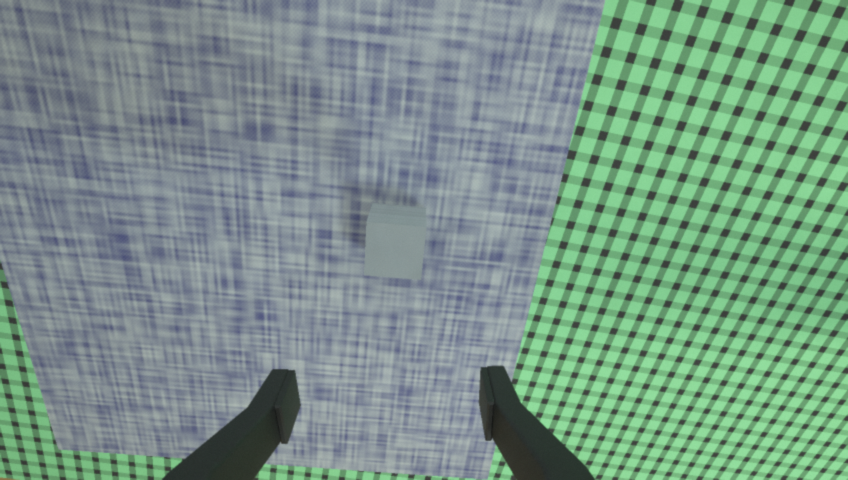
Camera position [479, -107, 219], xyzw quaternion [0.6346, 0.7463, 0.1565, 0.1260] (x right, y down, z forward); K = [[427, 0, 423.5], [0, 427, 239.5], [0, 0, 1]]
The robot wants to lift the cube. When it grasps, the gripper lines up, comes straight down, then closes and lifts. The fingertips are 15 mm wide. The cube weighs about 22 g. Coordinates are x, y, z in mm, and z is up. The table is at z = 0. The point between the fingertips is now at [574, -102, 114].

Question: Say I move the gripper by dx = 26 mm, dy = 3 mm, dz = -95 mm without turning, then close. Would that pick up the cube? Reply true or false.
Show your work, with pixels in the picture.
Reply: Open fingertips: [346, 300] and [451, 299]
Their height above the table: 18 mm
Way in: clear.
Between the pads: nothing. They close 11 mm to the side of it.
Answer: false
